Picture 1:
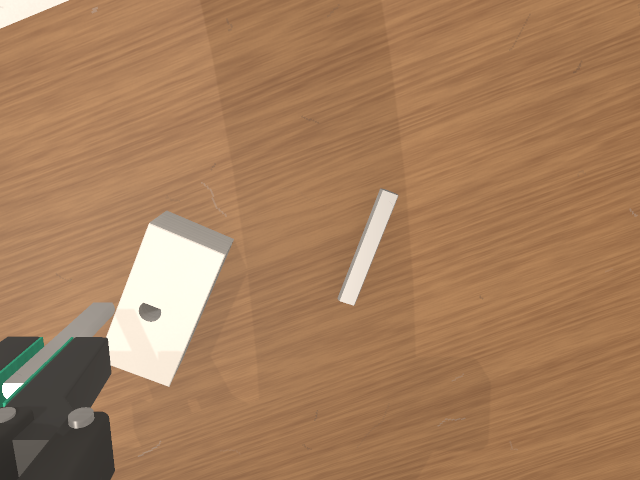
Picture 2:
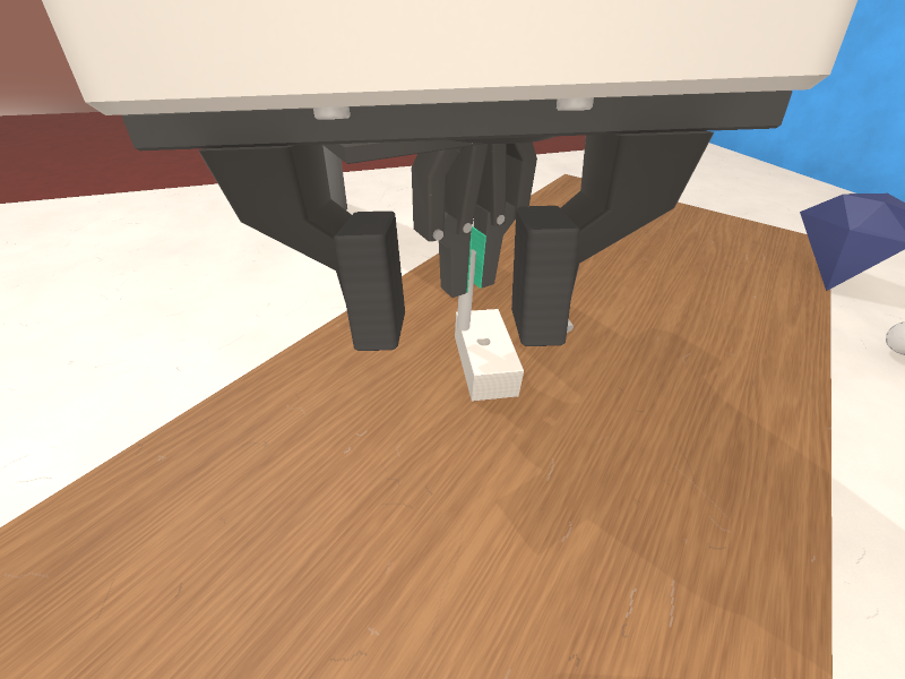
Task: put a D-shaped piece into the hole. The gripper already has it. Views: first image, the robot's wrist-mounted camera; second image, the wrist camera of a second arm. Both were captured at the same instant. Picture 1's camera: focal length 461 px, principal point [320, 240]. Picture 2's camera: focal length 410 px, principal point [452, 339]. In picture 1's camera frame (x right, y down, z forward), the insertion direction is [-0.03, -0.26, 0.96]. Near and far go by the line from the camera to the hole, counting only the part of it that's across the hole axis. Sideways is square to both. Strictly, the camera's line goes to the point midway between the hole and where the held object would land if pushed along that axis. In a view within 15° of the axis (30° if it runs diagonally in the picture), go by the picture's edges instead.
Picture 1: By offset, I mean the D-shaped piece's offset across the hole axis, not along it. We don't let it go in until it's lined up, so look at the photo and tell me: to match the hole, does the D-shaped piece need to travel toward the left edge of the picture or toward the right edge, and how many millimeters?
Toward the right edge, 13 mm

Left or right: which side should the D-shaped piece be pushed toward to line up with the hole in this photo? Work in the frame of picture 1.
right

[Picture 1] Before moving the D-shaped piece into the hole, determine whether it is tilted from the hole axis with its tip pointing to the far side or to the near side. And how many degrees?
0 degrees

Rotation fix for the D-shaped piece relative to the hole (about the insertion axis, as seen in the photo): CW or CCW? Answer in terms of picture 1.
CW

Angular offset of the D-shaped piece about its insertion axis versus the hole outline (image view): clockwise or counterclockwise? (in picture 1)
counterclockwise
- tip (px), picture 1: [103, 308]
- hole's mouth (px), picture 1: [150, 311]
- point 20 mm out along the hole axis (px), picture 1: [130, 336]
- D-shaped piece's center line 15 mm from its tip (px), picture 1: [83, 328]
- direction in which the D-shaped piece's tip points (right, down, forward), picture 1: [-0.03, -0.26, 0.96]
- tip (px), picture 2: [463, 326]
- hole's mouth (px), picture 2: [483, 341]
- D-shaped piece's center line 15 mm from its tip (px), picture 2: [464, 305]
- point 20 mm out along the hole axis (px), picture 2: [486, 315]
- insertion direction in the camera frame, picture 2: [-0.04, 0.76, 0.65]
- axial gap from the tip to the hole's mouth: 12 mm
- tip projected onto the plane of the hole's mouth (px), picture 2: [462, 341]
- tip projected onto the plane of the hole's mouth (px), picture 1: [116, 295]

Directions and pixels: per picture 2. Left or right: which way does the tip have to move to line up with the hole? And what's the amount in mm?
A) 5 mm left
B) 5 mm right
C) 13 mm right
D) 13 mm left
C

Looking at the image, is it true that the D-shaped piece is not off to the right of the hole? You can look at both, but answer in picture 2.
Yes
